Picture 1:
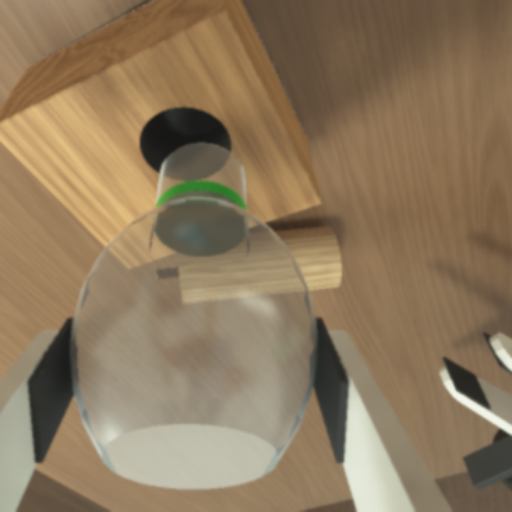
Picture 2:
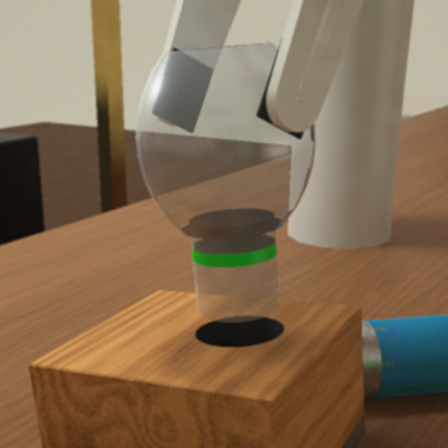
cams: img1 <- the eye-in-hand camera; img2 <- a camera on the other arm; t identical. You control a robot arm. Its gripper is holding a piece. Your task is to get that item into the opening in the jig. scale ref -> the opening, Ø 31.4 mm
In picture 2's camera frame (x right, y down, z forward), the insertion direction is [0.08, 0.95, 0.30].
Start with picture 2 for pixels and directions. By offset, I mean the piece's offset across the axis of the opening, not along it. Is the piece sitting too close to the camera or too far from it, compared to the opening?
Too close

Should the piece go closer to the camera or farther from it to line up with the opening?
Farther
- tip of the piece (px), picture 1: (202,175)
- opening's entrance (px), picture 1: (185,146)
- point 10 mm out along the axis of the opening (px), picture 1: (183,164)
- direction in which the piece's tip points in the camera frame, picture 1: [0.00, -0.64, 0.77]
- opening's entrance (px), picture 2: (239,330)
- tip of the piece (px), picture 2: (238,308)
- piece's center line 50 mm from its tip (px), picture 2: (227,159)
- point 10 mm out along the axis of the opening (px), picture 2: (237,303)
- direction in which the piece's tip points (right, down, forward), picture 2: [0.08, 0.95, 0.30]
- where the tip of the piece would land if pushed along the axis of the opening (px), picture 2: (240,338)
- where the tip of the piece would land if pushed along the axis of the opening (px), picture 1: (203,155)

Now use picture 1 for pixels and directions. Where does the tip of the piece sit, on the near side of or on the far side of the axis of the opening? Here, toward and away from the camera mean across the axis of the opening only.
far side

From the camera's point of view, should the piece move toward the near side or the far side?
Toward the near side.
